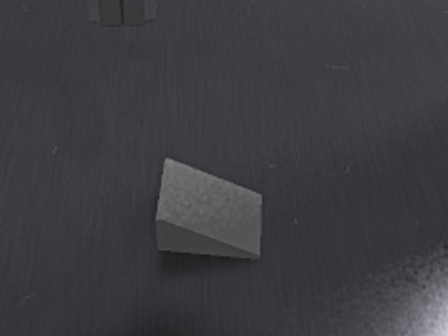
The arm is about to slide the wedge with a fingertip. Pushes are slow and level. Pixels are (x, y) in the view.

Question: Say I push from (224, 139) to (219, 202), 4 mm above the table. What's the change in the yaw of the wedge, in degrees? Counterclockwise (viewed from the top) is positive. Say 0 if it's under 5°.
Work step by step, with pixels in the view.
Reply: In the view, it goes mostly down.
The center of mass is at (198, 211). Projected to the push's height, it's at (198, 216).
The push's line passes right of the center of mass.
Pushing down, right of the center of mass, turns it clockwise.
Answer: -15
